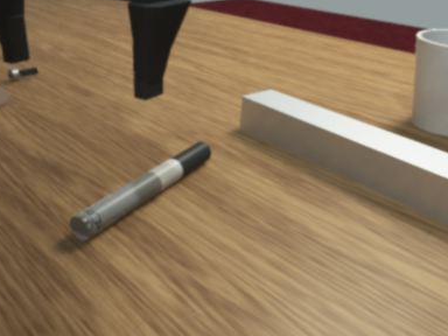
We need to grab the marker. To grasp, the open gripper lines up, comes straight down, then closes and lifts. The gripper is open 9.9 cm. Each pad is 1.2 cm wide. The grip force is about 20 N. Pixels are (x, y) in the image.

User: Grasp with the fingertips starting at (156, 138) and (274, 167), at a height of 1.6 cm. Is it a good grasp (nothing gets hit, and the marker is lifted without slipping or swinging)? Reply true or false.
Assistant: false
